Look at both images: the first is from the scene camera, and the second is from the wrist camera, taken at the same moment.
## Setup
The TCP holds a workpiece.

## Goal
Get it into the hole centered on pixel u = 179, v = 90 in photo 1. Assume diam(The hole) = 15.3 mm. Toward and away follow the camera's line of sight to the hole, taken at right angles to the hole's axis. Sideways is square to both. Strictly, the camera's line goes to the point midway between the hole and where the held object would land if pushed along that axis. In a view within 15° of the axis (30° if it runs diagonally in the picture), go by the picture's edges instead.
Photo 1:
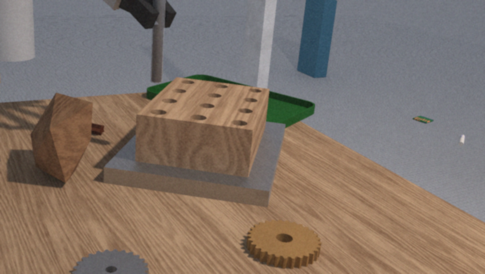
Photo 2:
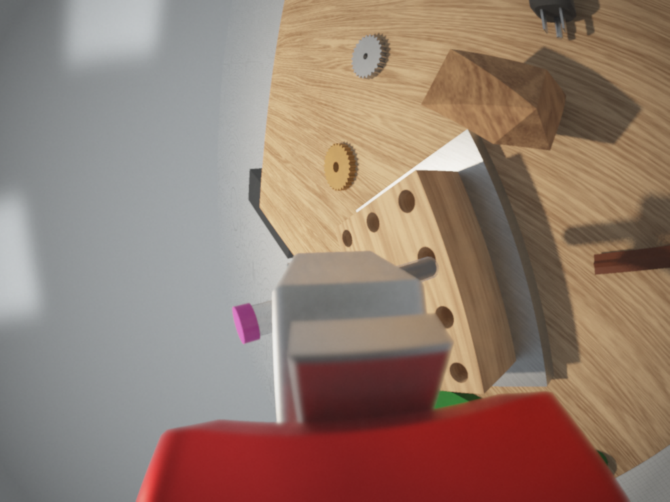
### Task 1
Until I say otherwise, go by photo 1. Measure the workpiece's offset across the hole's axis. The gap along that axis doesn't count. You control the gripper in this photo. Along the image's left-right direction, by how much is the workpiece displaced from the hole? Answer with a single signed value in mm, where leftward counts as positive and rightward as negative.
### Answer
+23.7 mm

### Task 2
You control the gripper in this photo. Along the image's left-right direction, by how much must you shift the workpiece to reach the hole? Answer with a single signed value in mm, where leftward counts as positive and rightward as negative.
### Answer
-23.7 mm

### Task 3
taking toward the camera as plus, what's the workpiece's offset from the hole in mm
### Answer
+27.5 mm
